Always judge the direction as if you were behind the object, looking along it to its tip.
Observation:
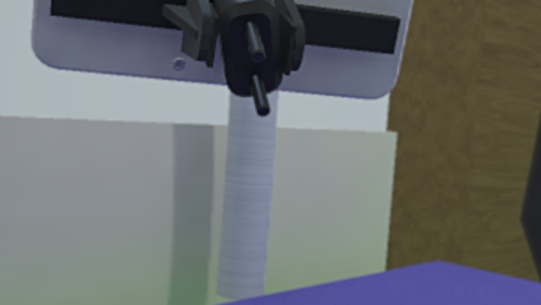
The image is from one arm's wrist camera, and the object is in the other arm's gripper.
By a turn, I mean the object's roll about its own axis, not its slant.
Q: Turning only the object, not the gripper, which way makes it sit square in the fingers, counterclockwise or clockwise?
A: Counterclockwise
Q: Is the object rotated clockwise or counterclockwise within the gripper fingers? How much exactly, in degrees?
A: Clockwise, 16°
